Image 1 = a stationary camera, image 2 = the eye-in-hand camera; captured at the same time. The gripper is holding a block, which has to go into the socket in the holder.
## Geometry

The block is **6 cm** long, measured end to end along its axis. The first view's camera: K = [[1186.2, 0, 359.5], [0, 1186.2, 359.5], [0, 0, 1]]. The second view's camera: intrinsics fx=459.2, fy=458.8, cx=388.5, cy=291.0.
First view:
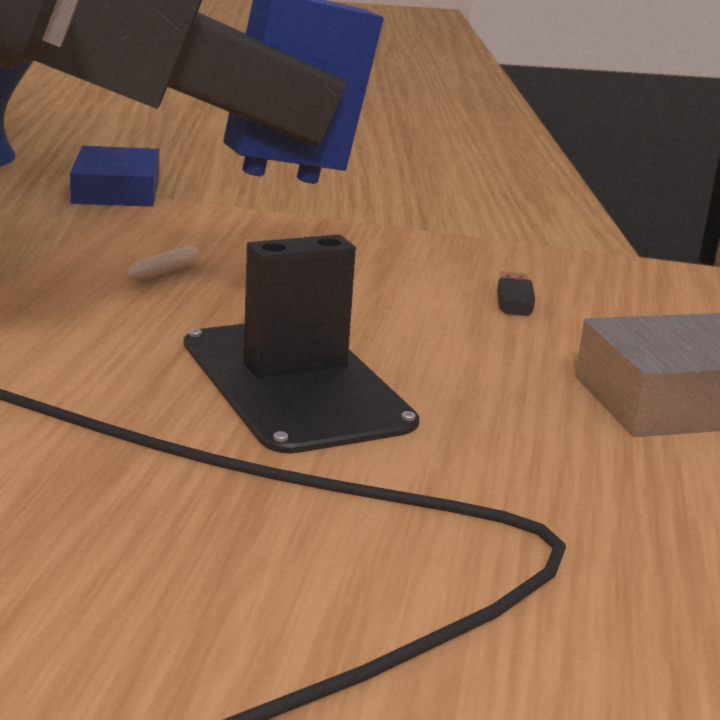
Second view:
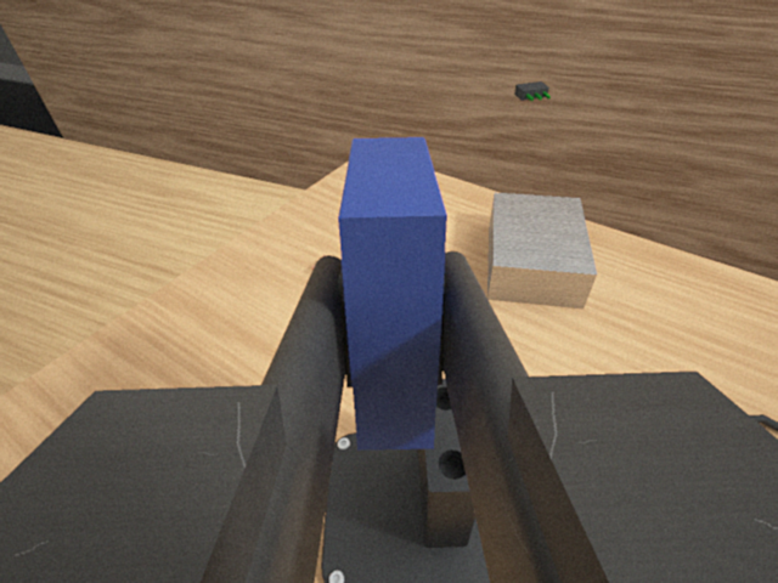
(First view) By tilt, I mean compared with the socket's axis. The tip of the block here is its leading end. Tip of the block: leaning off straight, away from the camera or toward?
Toward
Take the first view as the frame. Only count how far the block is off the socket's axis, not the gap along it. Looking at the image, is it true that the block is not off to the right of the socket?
Yes
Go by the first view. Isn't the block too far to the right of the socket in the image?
No
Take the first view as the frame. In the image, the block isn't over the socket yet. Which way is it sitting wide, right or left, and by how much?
Left, 8.4 mm
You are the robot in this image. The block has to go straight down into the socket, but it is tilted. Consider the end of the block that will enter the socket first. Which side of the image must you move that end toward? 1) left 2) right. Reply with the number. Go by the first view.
2
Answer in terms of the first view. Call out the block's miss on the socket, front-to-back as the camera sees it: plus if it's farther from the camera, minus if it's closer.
+13.3 mm
